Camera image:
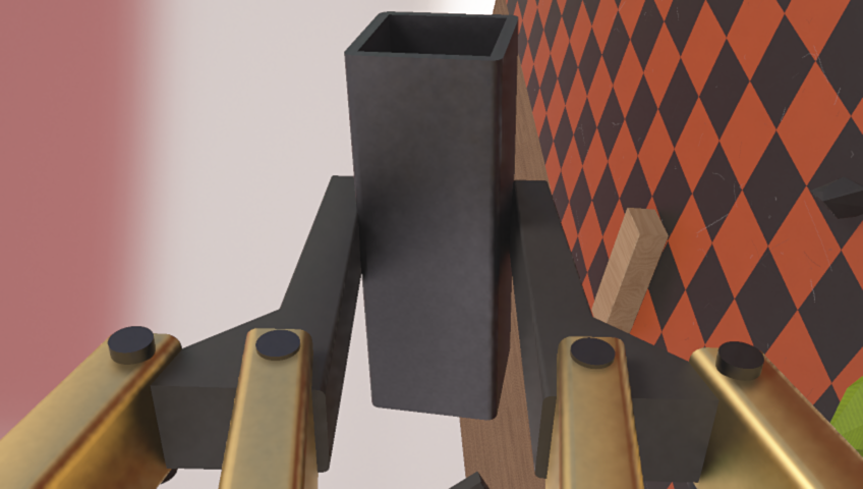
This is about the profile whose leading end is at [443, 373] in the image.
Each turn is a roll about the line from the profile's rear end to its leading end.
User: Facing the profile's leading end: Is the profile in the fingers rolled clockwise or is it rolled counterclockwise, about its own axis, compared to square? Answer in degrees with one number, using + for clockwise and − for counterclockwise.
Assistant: -10
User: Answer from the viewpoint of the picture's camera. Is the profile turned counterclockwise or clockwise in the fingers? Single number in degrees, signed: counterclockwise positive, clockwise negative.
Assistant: -10
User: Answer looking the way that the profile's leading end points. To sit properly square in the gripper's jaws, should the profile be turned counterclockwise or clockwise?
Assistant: counterclockwise
